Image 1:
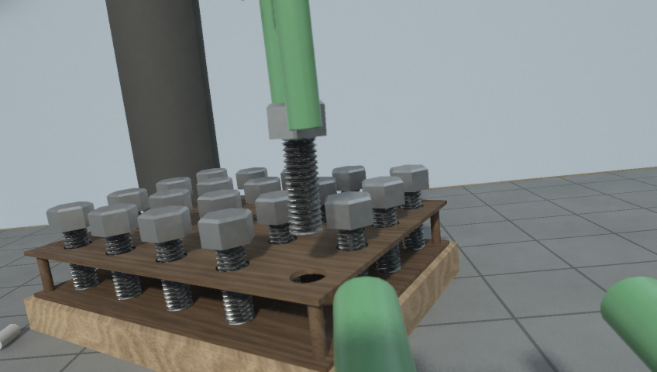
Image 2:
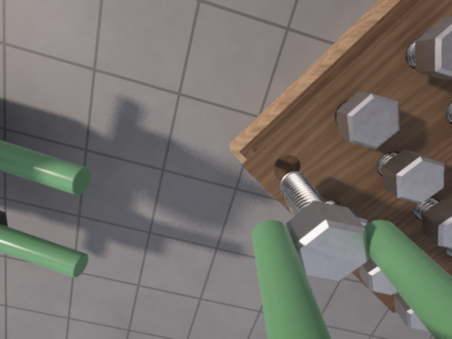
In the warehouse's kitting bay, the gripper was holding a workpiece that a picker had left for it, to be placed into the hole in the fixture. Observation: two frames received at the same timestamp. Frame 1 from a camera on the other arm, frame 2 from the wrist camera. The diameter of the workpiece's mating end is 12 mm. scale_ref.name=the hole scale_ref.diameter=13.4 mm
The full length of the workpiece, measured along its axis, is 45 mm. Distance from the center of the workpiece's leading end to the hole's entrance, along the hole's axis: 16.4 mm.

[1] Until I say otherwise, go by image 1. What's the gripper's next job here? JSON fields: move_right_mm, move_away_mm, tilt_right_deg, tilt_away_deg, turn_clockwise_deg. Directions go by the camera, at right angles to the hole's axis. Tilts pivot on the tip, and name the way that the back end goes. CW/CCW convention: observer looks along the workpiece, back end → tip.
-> {"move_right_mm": -1.1, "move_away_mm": 0.7, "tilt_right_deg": -2, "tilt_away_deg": 0, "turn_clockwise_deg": 0}
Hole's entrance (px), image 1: (308, 275)
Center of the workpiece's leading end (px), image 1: (306, 231)
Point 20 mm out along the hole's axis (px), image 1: (301, 221)
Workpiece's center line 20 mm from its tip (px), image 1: (301, 174)
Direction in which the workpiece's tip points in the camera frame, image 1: [0.07, 0.98, 0.18]
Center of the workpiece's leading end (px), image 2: (293, 183)
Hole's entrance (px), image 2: (287, 168)
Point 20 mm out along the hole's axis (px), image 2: (298, 184)
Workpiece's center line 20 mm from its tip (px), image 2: (307, 208)
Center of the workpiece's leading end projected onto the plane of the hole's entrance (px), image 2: (285, 170)
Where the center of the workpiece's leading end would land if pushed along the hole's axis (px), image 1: (311, 275)

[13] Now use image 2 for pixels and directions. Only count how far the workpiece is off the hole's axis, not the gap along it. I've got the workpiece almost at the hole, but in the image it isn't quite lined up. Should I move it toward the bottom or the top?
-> top

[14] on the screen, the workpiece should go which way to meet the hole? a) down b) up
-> b
